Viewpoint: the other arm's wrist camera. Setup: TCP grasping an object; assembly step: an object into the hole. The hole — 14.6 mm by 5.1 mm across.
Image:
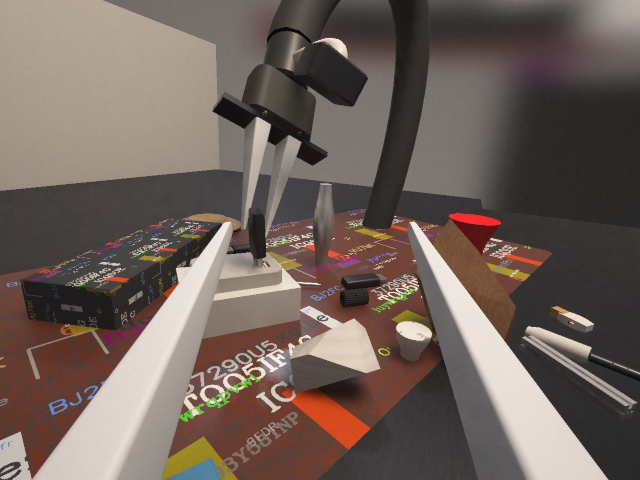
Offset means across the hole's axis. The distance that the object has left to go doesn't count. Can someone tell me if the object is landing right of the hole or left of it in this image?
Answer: It's landing left of it.
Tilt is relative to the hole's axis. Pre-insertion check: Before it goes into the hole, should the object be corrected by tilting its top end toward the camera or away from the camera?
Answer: Its top end should be tilted 9° away from the camera.
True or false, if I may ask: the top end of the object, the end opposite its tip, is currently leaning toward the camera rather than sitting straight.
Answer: True
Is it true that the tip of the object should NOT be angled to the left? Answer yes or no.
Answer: no
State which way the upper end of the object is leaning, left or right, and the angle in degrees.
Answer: Left, 3 degrees
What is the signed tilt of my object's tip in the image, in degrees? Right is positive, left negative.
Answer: 3°
